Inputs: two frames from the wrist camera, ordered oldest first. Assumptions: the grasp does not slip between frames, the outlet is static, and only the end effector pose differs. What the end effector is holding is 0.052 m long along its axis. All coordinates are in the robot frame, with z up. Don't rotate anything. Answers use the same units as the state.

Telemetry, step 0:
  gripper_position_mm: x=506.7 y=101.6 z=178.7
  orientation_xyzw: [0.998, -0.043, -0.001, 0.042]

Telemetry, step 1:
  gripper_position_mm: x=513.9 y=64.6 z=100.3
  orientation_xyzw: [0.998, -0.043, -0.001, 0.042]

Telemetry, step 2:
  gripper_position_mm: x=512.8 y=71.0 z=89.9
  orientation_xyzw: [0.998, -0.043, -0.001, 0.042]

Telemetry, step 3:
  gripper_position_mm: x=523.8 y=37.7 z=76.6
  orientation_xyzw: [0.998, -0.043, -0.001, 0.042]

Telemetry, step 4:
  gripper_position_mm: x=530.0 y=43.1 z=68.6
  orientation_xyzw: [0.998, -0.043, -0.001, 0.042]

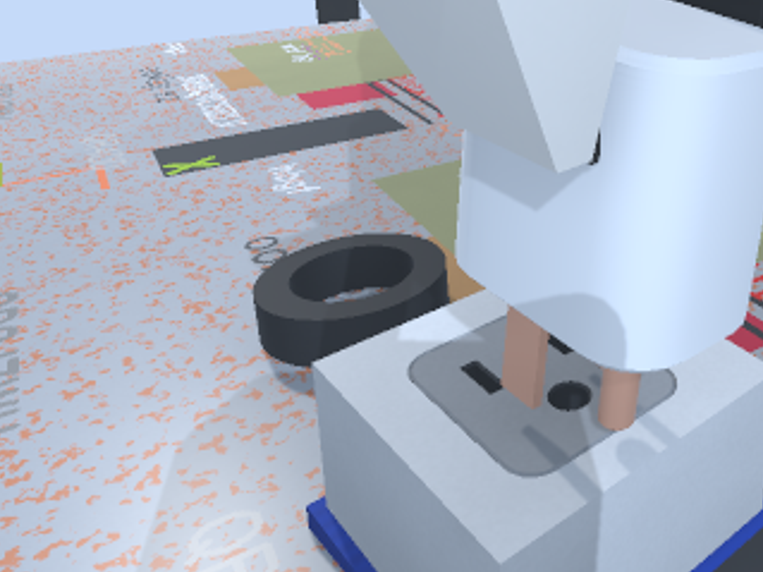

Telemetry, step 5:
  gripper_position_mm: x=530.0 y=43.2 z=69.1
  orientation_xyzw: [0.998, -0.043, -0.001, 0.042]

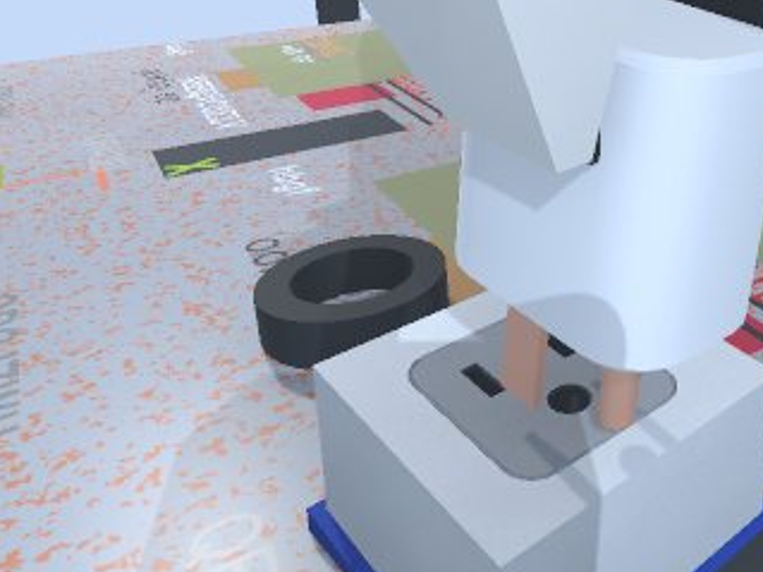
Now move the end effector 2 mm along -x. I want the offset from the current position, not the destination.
x=-2.0 y=0.0 z=0.0

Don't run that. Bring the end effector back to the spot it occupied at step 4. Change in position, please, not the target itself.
x=0.0 y=-0.1 z=-0.5
